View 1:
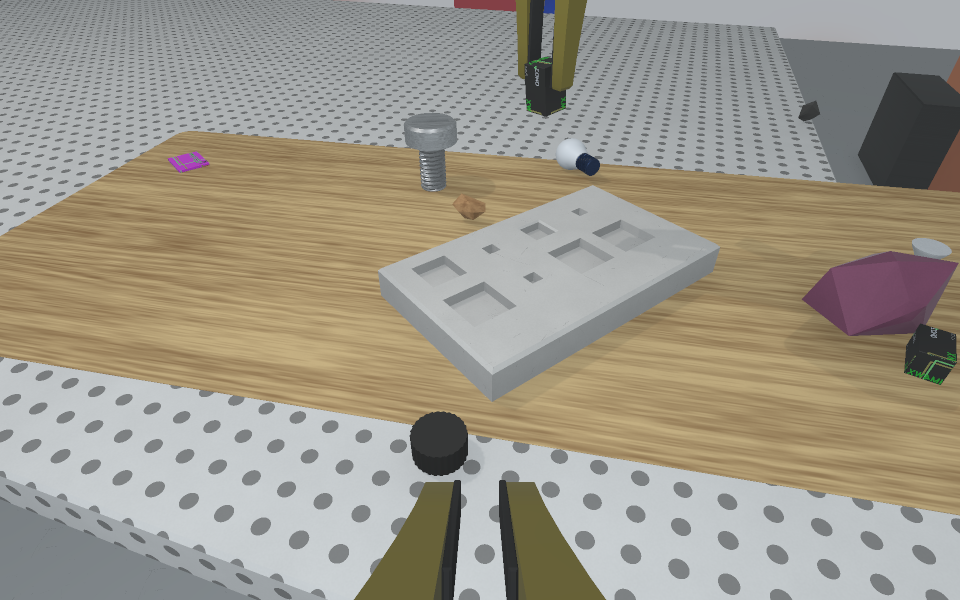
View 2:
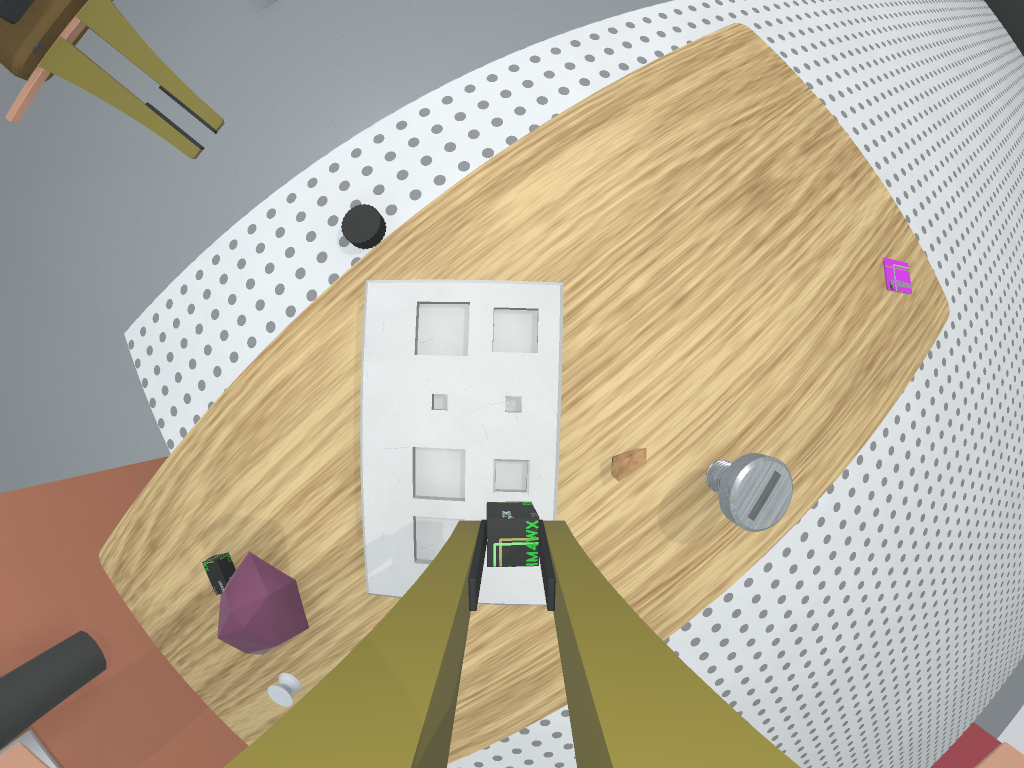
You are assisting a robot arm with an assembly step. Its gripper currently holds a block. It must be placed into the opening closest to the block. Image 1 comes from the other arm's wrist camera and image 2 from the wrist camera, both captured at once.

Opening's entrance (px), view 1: (537, 229)
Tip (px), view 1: (546, 109)
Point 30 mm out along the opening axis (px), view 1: (540, 184)
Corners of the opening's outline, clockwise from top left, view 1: (519, 228), (538, 220), (556, 230), (536, 238)
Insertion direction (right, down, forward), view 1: [0.00, 0.79, 0.61]
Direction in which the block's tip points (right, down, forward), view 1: [0.10, 0.78, 0.62]
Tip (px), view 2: (509, 522)
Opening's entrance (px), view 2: (511, 477)
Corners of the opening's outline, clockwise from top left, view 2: (495, 461), (527, 462), (526, 492), (495, 492)
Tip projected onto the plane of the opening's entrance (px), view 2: (510, 476)
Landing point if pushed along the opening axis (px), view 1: (537, 230)
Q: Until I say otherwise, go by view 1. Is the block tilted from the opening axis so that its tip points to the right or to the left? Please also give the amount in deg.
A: Right, 5.6 deg
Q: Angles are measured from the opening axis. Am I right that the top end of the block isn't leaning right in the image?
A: Yes
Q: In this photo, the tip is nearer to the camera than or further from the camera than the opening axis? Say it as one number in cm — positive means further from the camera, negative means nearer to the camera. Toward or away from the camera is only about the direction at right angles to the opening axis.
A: -0.1
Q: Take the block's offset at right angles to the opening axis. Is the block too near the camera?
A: Yes
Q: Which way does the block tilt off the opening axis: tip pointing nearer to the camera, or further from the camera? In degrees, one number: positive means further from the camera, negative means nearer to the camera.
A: 1.3
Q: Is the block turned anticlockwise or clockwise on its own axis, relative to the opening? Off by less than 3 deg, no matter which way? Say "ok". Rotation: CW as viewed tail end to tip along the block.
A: ok
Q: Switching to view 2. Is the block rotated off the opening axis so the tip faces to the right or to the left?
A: Left
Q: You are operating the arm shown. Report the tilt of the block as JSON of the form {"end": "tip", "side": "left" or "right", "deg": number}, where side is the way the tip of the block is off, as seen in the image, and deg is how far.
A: {"end": "tip", "side": "left", "deg": 3.1}
